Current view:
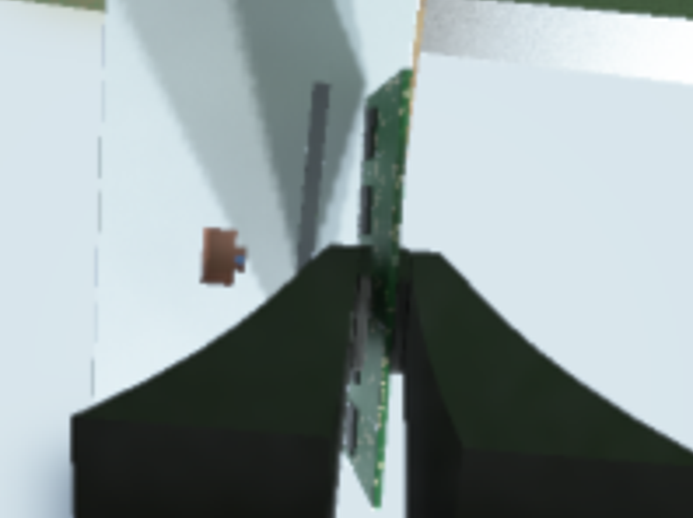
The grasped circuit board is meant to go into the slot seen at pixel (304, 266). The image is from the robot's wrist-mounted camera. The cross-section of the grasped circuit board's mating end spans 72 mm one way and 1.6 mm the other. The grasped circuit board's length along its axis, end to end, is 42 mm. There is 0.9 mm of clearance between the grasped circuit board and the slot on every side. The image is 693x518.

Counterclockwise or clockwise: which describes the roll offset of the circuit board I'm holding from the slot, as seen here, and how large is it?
Counterclockwise, 2°.
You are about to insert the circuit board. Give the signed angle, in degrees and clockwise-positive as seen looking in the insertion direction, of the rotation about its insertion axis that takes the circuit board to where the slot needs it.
+2°
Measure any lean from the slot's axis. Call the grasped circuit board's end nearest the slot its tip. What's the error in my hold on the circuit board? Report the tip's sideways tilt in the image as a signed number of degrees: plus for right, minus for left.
-6°
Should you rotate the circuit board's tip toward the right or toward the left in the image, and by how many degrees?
Toward the right, 6°
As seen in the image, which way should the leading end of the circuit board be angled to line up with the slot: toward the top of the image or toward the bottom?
top
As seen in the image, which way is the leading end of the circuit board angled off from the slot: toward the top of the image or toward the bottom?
bottom
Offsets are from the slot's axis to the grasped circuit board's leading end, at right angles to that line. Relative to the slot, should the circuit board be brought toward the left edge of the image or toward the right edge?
It should be brought toward the left edge.
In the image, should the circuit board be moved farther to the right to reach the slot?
No
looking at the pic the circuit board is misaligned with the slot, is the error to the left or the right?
to the right
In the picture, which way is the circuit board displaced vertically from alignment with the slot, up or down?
Down
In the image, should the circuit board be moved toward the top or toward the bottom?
Top
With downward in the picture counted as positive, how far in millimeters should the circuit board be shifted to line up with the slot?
-2.0 mm
